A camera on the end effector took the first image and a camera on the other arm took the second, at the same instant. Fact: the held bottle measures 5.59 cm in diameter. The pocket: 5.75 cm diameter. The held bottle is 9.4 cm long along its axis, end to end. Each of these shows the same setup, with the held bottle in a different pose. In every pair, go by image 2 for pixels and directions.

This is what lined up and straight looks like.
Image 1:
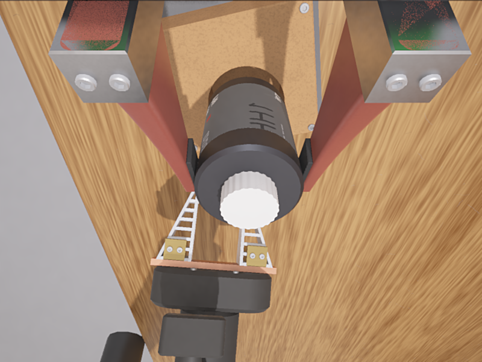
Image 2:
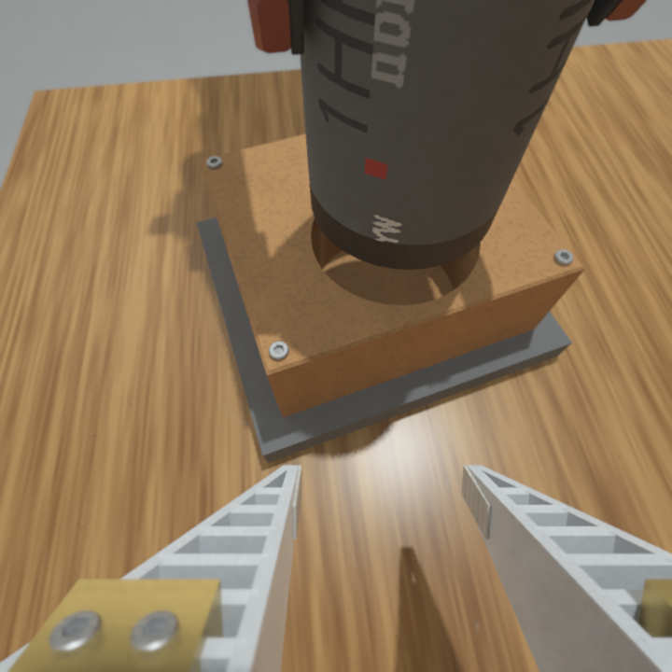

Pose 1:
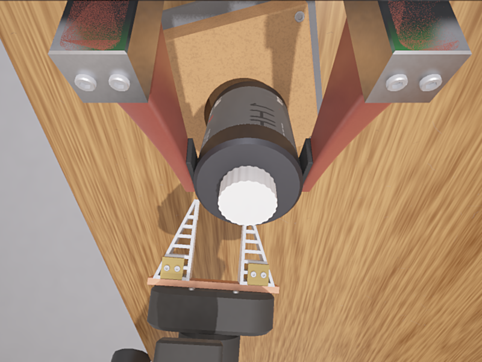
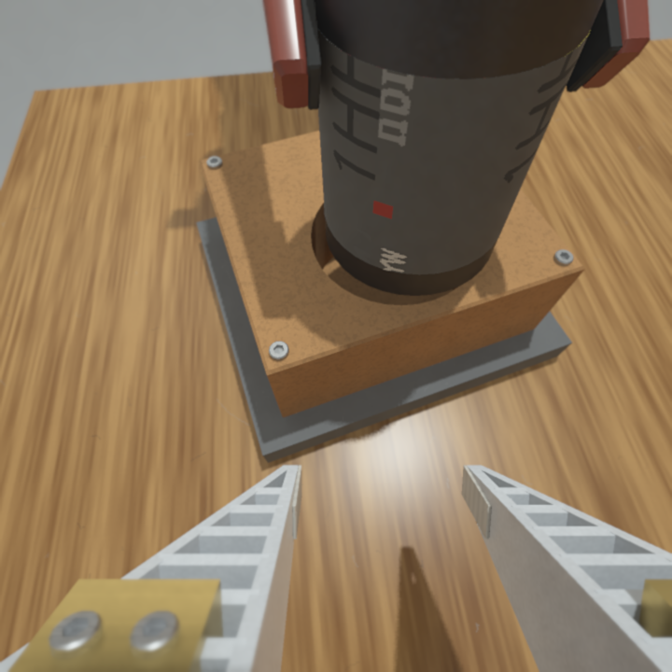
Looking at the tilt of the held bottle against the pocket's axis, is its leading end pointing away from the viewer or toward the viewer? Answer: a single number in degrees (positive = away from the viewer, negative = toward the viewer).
-2

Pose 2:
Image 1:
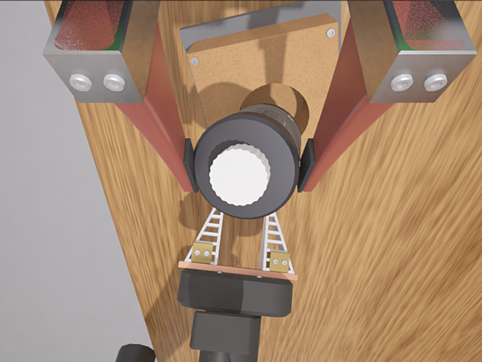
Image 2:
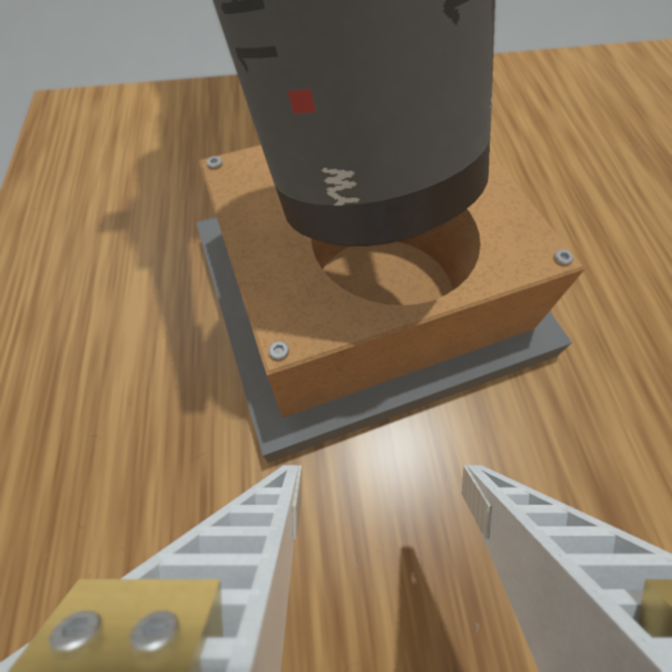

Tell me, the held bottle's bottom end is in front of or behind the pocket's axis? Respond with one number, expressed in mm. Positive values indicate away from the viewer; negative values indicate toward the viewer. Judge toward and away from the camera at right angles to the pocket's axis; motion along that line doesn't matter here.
-8.8

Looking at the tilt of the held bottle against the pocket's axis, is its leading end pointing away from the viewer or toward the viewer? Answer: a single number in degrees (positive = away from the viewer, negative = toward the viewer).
-14

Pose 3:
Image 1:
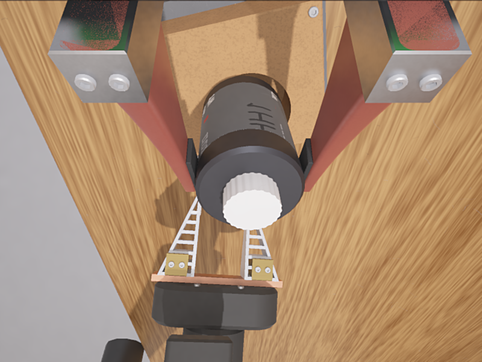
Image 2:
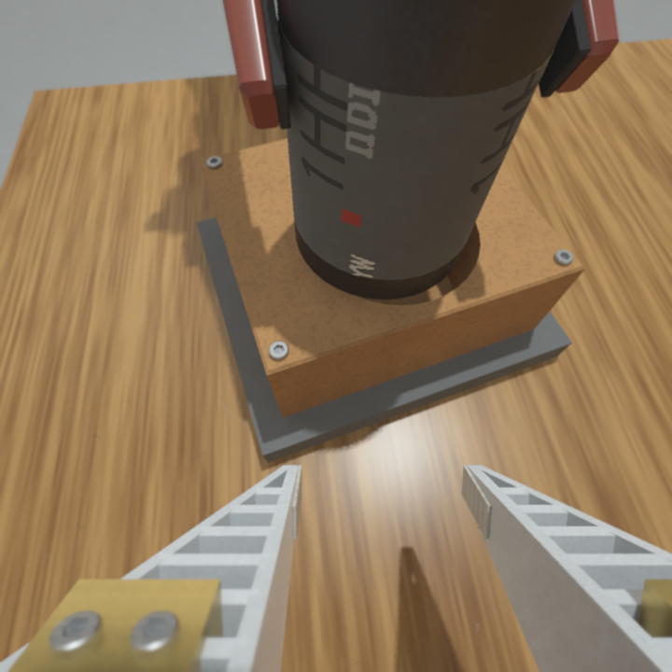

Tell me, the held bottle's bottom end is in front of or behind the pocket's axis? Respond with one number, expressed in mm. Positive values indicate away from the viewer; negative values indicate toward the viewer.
-1.6

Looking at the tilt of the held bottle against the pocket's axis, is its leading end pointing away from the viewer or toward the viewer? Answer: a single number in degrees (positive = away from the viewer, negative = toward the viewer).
0

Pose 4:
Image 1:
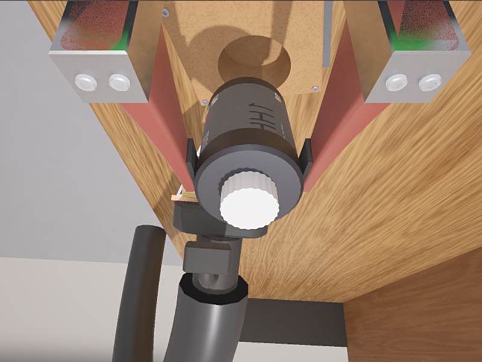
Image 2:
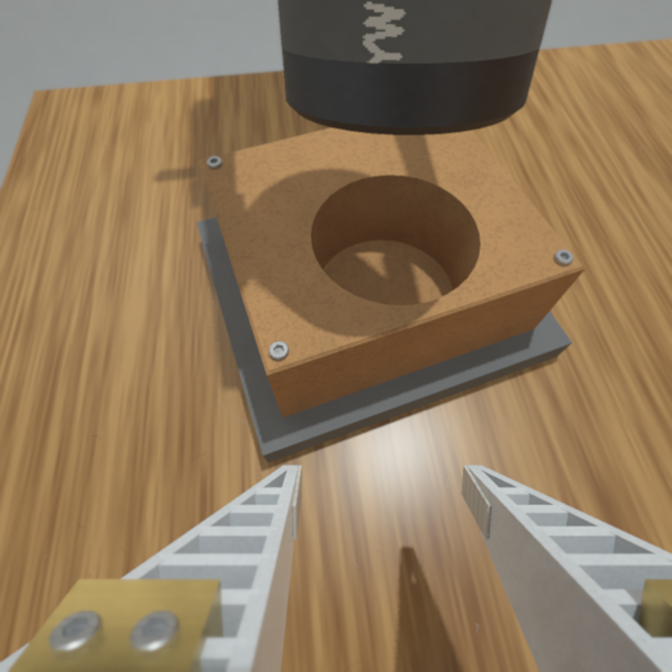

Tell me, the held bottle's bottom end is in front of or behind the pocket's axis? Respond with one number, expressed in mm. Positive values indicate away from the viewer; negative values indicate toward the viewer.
-1.5

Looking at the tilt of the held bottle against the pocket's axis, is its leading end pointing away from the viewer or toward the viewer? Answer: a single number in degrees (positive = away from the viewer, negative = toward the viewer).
-20

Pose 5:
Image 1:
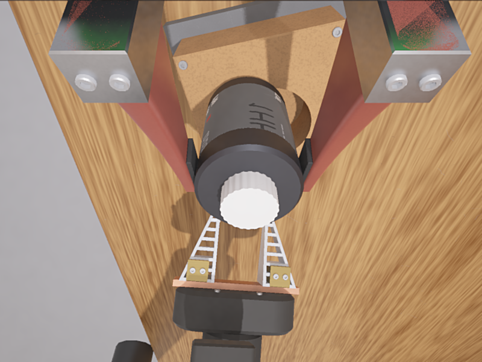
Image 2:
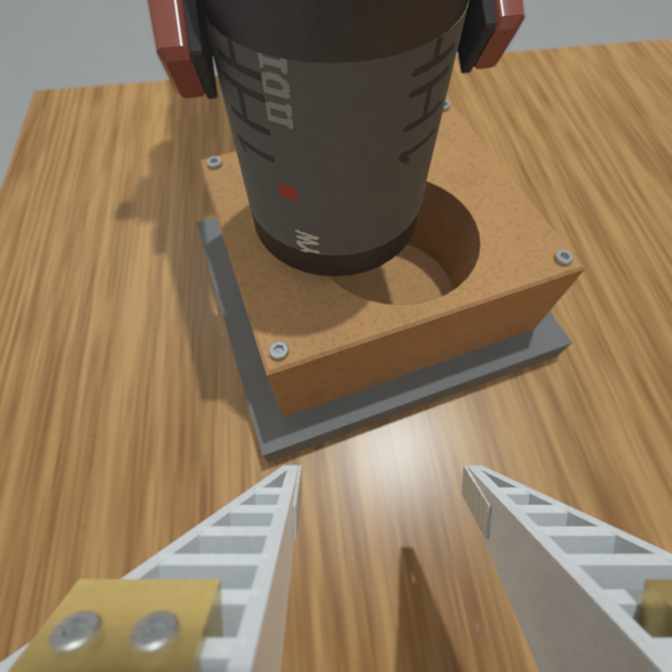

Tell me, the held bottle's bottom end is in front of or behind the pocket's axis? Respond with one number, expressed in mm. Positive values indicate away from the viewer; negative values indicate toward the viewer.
5.3

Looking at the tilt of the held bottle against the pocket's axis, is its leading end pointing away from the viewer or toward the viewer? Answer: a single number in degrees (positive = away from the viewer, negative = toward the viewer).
0
